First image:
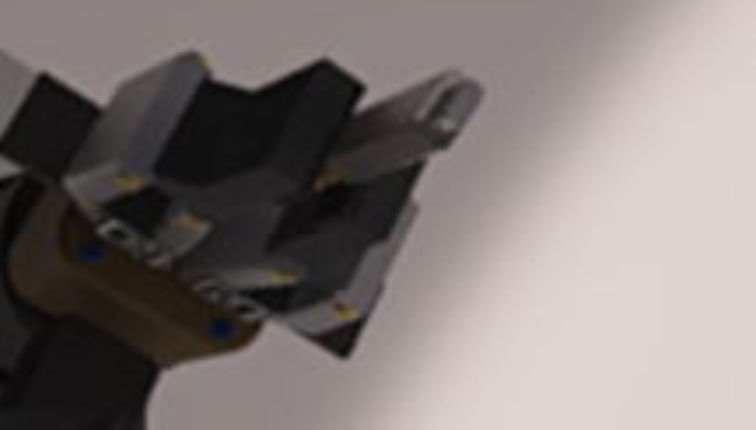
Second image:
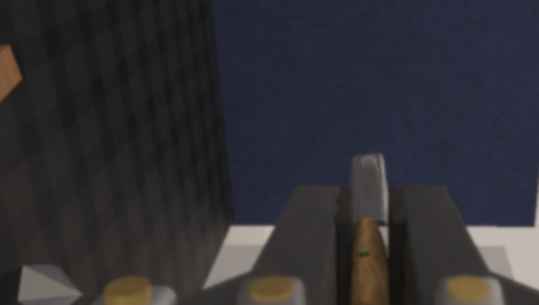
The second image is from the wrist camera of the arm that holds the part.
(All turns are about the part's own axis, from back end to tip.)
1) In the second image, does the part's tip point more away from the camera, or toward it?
away
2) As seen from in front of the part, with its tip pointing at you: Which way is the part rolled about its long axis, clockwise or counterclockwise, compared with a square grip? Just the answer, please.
clockwise
